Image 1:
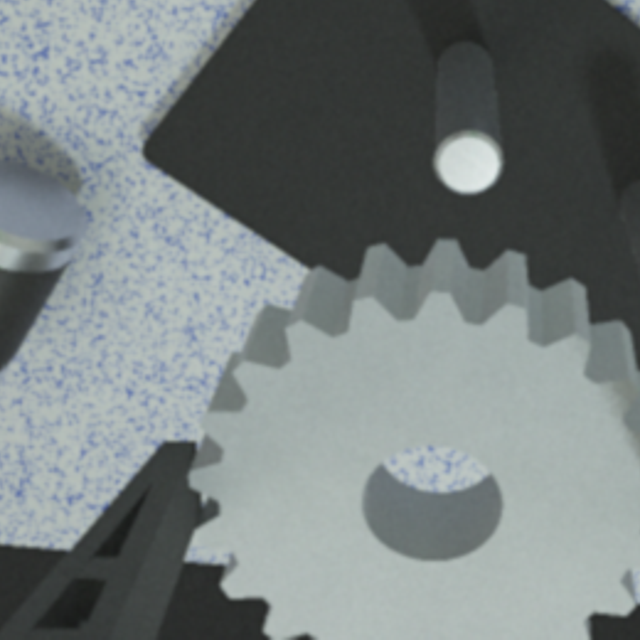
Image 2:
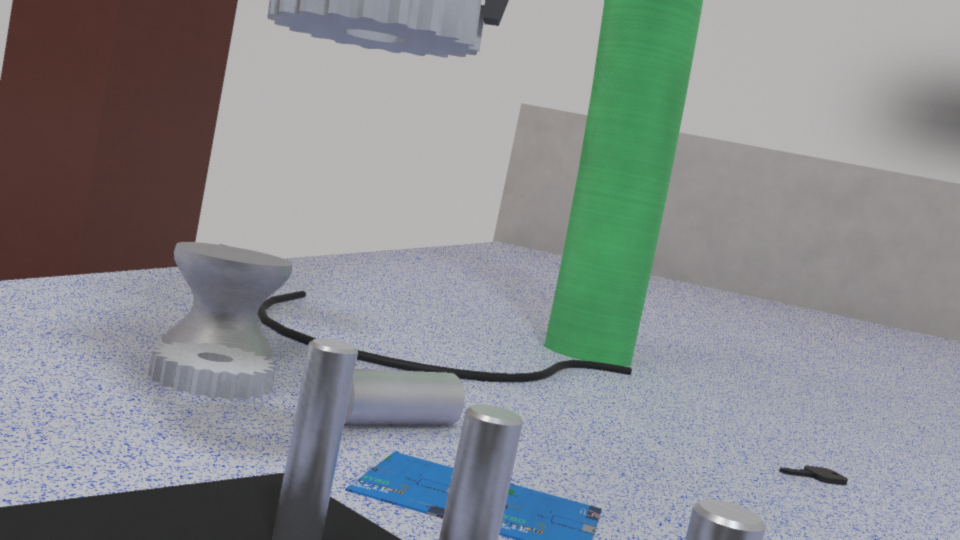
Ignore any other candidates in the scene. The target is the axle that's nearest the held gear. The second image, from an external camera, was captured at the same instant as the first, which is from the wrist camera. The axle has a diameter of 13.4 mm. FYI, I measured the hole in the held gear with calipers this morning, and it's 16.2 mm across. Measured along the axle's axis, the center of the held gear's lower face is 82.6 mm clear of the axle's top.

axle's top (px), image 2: [334, 343]
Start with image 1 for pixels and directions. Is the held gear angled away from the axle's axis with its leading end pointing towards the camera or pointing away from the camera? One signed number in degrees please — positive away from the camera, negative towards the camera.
0
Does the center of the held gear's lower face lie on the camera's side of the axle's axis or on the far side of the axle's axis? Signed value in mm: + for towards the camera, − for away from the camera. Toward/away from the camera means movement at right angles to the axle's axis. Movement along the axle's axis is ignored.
0
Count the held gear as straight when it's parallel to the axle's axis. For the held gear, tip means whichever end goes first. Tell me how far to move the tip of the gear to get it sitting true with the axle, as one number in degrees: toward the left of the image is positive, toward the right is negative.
3°
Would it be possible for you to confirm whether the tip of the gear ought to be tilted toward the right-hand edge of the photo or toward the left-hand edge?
It ought to be tilted toward the left-hand edge.
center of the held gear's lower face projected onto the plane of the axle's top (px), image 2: [316, 340]
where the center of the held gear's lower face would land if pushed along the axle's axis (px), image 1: [443, 164]
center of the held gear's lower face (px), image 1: [439, 438]
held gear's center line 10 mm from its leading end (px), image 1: [433, 495]
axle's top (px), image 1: [468, 164]
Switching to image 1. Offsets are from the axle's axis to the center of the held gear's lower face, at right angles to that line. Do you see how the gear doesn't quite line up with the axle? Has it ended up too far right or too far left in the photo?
It's ended up too far left.
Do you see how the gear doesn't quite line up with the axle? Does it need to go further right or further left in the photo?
It needs to go further right.
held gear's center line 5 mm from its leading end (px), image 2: [377, 16]
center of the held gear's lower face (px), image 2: [374, 36]
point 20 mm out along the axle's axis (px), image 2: [348, 271]
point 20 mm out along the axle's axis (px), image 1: [470, 211]
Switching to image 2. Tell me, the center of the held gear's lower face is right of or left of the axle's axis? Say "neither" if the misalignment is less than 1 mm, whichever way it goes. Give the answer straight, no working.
left
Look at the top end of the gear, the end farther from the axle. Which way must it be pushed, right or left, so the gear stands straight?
Right
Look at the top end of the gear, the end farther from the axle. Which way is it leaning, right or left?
Left
